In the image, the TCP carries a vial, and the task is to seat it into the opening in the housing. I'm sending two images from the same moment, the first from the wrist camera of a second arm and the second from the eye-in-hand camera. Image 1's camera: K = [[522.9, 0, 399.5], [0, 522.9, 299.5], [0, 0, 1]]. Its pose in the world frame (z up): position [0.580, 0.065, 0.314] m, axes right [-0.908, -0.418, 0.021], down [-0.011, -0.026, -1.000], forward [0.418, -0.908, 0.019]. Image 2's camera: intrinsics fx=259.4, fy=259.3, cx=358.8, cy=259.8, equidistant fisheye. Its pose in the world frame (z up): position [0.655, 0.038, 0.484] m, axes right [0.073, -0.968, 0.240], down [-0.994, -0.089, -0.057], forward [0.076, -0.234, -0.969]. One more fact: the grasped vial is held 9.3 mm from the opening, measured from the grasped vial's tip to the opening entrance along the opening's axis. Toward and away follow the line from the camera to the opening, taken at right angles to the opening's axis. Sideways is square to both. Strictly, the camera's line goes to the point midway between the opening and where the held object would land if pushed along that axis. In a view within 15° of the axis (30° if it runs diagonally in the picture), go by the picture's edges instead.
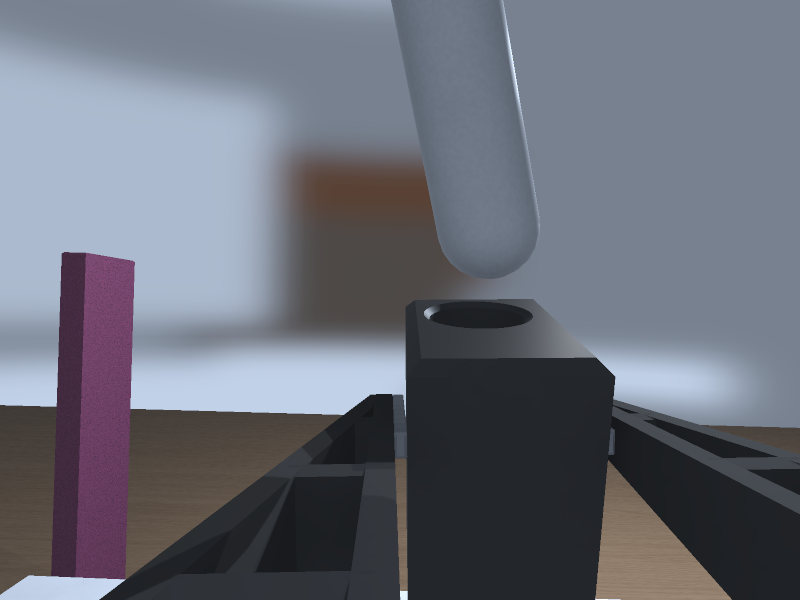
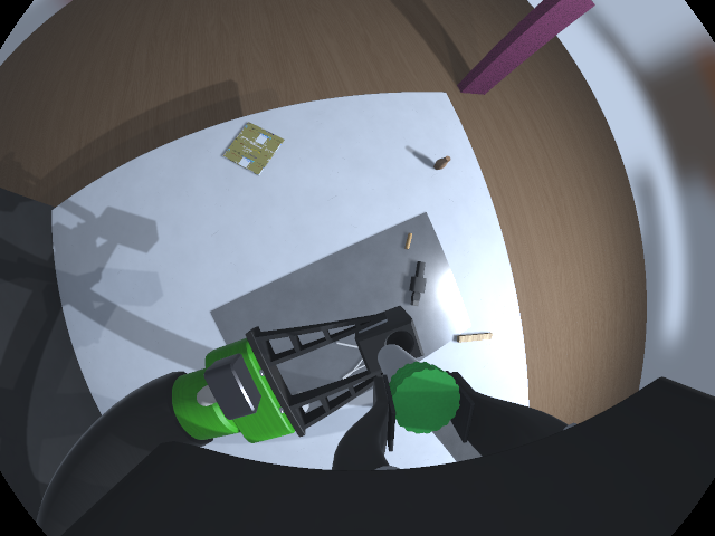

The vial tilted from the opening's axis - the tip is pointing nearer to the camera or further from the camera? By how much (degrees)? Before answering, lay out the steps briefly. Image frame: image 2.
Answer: Tip at (389, 355)
50 mm back along its center line: (401, 370)
If it were straight, that would be at (400, 389)
The difference has a component of 16.5 px nearer to the camera
At about 1.68 px/mm, that's 16.5 / 1.68 = 9.8 mm
Its rear end leans asin(9.8 / 50) = 11° that way, so its tip points further from the camera
Answer: further, 11 degrees
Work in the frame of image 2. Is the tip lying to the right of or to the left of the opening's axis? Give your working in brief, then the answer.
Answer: Tip at (389, 355), opening at (399, 344)
Gap along the axis ≈ 9.3 mm
Pushed straight in, it lands at (388, 351)
Its miss has a component of 12.9 px to the left
Scale that way ≈ 1.38 px/mm
Offset = 12.9 / 1.38 = 9.3 mm
Answer: left
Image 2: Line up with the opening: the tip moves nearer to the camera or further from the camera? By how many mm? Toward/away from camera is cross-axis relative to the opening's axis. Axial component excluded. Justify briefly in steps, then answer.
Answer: Image 2: tip at (389, 355), opening at (399, 344)
Image 1: tip at (496, 276), opening at (477, 313)
Let g be the gap along the axis, d the offset away from image 2's camera, and s the offset to the right in image 2
s ≈ -9.4 mm
In image 2 it looks 4.2 mm out along the axis: 0.35 g + 0.93 d + 0.06 s = 4.2
In image 1 it looks 6.8 mm out along the axis: 0.97 g + 0.04 d + 0.25 s = 6.8
Solving: g = 9.4 mm, d = 1.6 mm
Answer: nearer, 1.6 mm
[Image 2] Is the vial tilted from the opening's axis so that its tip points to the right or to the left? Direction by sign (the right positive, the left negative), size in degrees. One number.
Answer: -4
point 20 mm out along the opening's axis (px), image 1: (480, 213)
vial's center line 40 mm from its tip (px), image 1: (454, 47)
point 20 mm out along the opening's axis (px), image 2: (404, 353)
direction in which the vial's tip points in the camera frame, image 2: [0.00, 0.21, 0.98]
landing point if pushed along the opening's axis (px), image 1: (495, 326)
